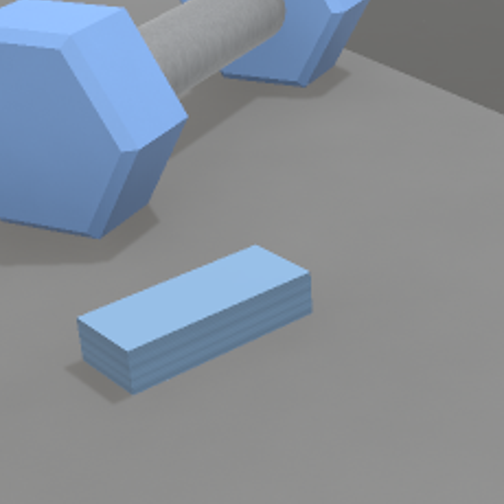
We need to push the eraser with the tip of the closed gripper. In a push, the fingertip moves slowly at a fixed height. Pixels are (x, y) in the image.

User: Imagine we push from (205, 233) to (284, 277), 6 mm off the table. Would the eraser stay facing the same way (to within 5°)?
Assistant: No.
